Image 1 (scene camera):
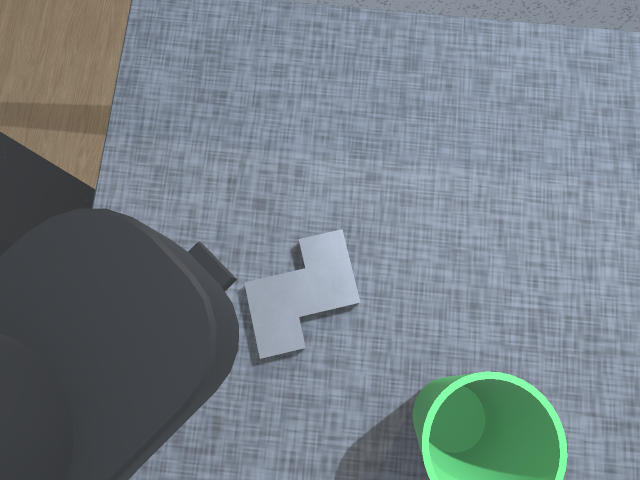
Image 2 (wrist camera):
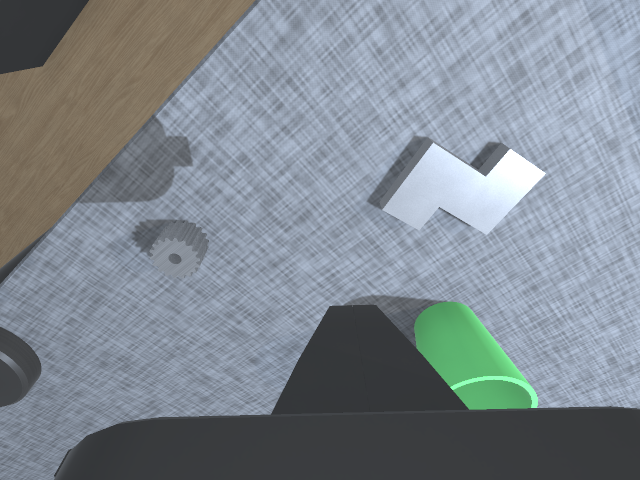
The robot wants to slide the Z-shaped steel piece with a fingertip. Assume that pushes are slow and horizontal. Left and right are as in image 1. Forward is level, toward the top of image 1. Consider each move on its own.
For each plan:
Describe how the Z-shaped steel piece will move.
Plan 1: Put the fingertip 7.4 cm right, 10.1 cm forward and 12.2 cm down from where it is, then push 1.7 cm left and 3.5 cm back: It slides, and turns counterclockwise by about 20° (seen from above).
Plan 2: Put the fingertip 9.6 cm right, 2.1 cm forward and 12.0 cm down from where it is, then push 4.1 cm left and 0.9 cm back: It slides, and turns clockwise by about 15° (seen from above).
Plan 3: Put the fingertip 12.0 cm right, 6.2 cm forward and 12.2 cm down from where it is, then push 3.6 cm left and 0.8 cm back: It slides along with almost no turn.
